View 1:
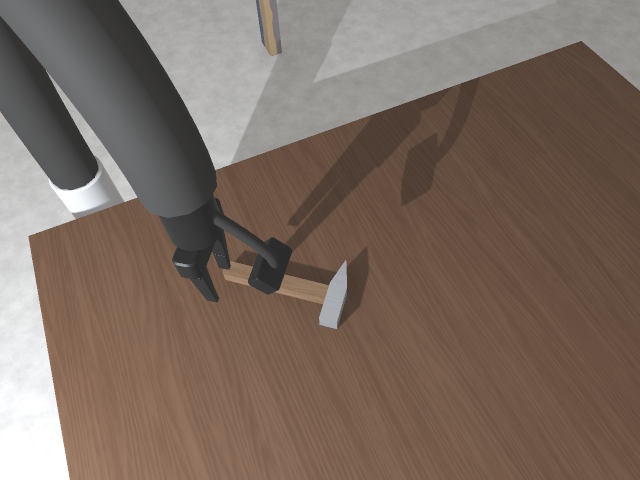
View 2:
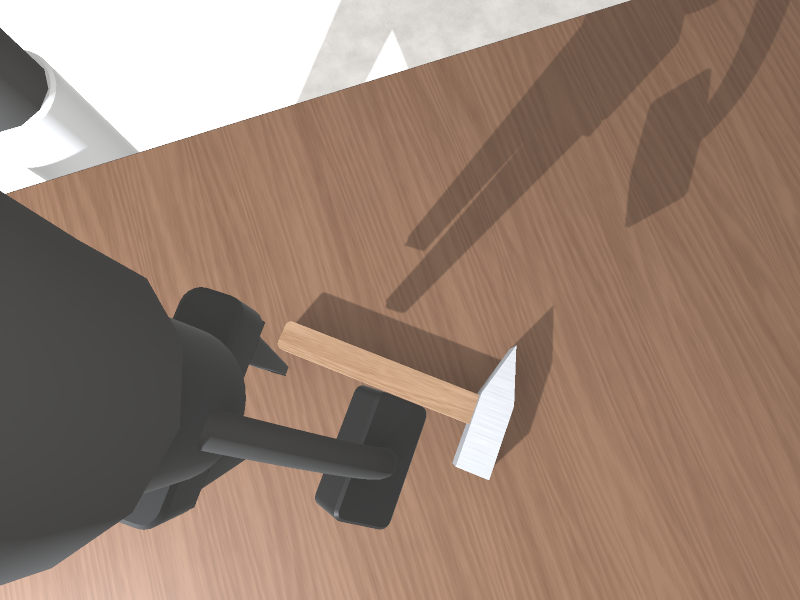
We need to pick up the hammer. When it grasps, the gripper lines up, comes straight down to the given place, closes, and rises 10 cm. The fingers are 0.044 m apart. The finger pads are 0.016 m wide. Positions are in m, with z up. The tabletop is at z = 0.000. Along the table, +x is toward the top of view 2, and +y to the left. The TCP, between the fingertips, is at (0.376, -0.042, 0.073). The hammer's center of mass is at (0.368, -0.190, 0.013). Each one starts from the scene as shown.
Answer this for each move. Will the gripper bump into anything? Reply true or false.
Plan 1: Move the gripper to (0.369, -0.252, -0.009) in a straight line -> true
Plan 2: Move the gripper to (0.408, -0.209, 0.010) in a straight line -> true
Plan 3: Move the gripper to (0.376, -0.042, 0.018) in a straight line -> false
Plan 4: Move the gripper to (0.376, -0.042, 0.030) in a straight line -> false
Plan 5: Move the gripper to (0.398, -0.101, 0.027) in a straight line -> false
